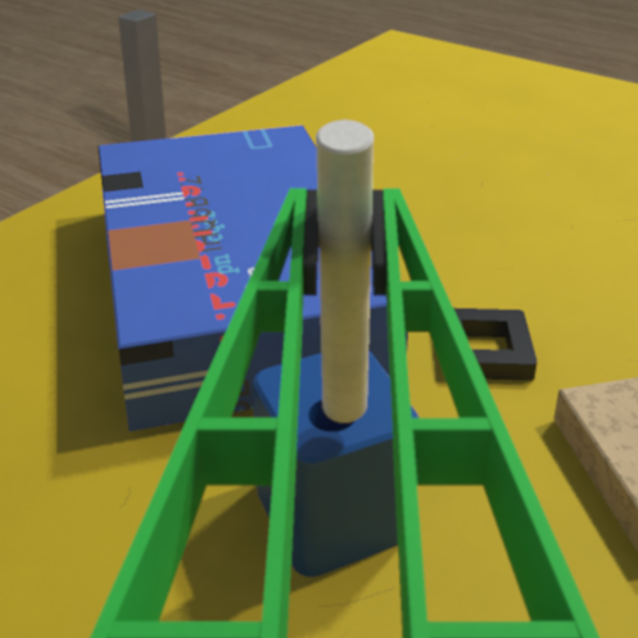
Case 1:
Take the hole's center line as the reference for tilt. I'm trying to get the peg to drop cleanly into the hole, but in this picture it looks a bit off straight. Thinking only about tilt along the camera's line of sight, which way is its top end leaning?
Toward the camera
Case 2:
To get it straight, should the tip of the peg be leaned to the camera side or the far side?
Lean it 10° to the camera side.
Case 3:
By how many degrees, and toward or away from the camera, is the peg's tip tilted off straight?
10 degrees, away from the camera.
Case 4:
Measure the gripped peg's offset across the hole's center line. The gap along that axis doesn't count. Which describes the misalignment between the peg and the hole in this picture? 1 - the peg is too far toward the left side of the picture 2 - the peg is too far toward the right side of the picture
2
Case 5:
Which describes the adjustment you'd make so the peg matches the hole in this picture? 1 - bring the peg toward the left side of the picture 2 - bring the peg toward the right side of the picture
1
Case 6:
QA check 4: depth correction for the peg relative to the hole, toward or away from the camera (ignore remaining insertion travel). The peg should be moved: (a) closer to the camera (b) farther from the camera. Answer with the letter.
b
